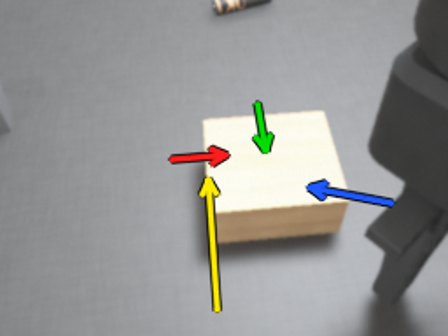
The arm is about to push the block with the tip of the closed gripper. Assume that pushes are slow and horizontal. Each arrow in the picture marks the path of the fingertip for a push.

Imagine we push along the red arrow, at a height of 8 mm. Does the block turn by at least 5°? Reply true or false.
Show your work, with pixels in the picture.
The push goes from (172, 159) to (225, 155).
In the picture, it goes mostly right.
The center of mass is at (270, 174). Projected to the push's height, it's at (269, 182).
The push's line passes above the center of mass.
Pushing right, above the center of mass, turns it clockwise.
Answer: true
